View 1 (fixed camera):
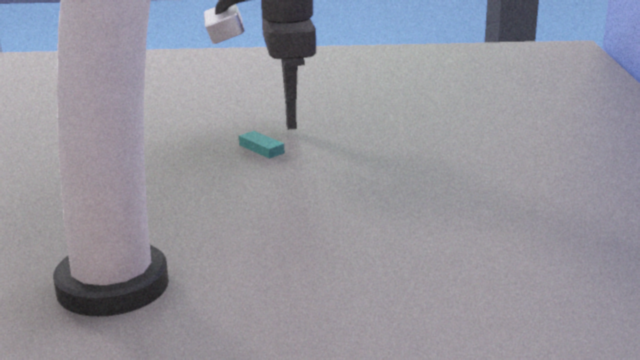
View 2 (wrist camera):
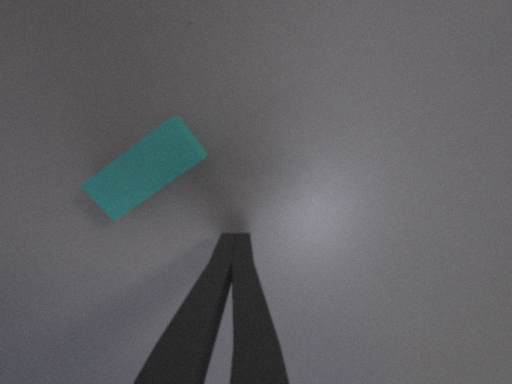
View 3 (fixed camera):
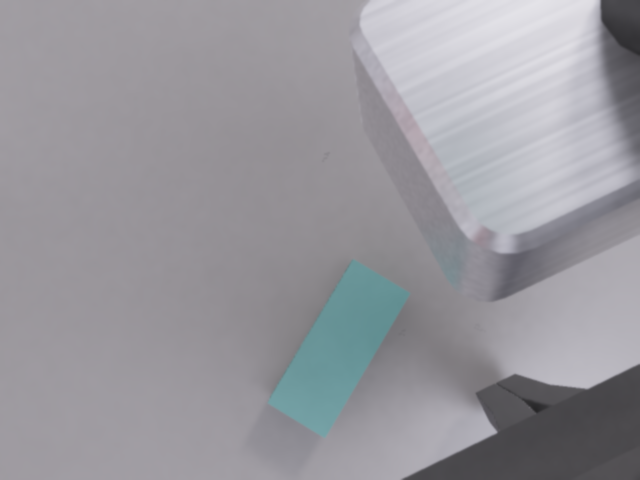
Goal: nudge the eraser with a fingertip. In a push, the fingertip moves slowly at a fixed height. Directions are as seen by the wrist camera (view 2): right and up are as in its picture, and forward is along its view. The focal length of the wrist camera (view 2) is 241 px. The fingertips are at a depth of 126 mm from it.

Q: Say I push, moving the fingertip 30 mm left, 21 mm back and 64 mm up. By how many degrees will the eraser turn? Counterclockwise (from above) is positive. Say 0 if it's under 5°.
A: 50
